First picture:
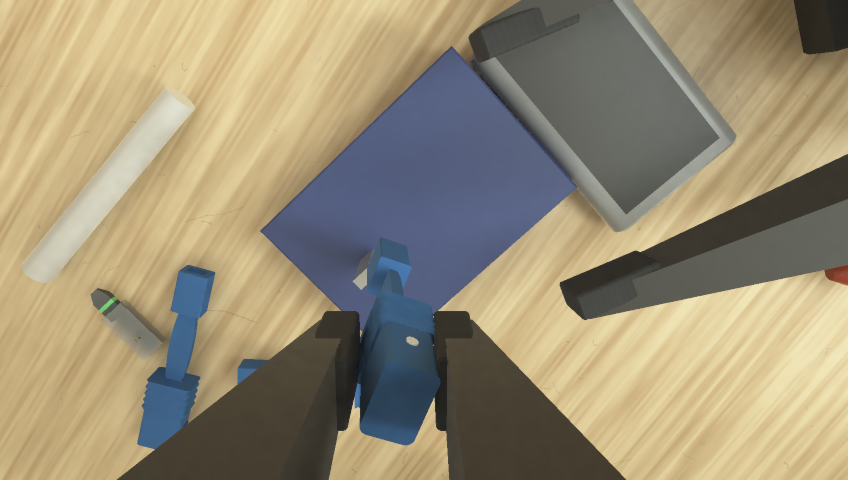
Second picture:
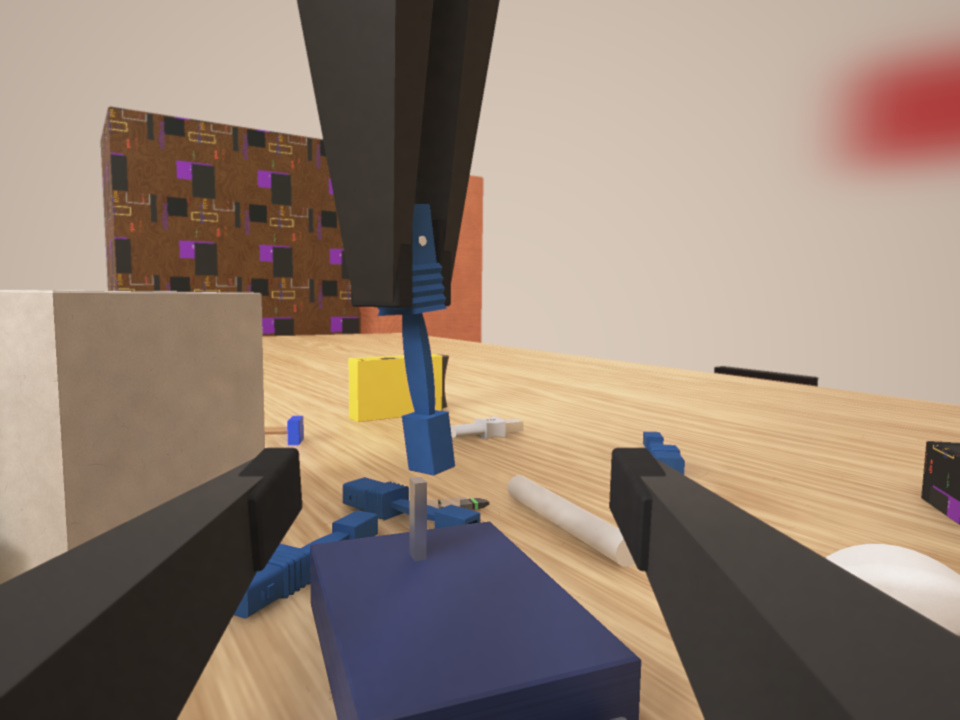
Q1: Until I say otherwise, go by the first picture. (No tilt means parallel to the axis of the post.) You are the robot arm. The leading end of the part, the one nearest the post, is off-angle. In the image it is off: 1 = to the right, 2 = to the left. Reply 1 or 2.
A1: 2
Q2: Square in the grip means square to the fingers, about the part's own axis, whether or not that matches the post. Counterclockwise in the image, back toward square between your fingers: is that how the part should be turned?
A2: Yes
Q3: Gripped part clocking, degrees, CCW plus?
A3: -21.7°
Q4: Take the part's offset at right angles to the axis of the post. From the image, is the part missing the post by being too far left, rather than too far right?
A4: No
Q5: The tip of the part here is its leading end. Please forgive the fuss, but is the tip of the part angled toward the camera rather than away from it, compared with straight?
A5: Yes
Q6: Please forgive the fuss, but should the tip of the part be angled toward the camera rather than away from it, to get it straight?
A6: No
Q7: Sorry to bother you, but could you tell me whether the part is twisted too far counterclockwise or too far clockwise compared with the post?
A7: Counterclockwise
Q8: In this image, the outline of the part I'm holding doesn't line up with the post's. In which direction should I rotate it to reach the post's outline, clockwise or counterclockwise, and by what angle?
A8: Clockwise, 25.4°.
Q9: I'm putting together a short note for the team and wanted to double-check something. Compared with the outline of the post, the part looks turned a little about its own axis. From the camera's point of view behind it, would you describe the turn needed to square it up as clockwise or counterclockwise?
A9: Clockwise
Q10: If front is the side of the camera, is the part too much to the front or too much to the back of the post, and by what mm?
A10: Too much to the front, 9.6 mm.
